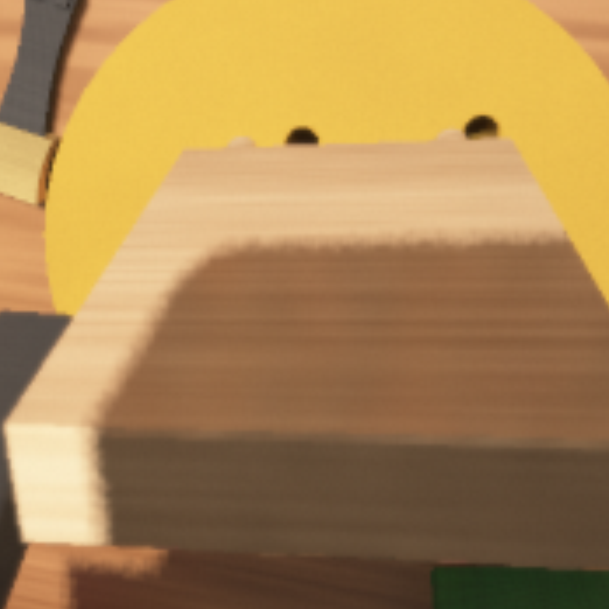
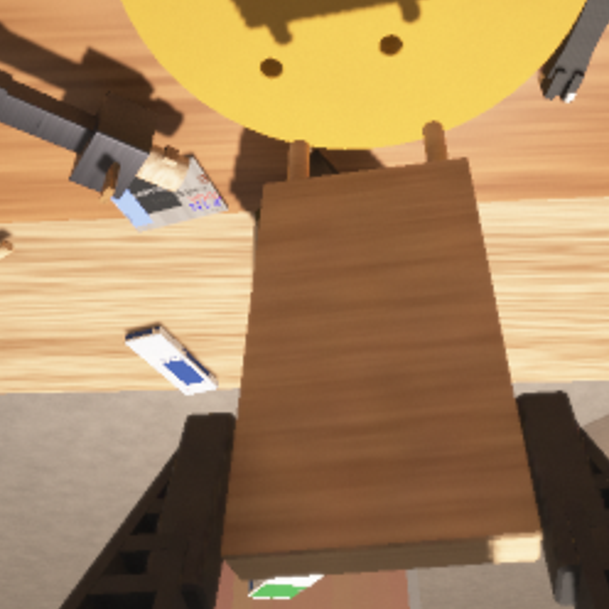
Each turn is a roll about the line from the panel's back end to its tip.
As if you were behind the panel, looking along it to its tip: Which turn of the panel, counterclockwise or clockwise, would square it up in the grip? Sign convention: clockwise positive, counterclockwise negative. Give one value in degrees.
+4
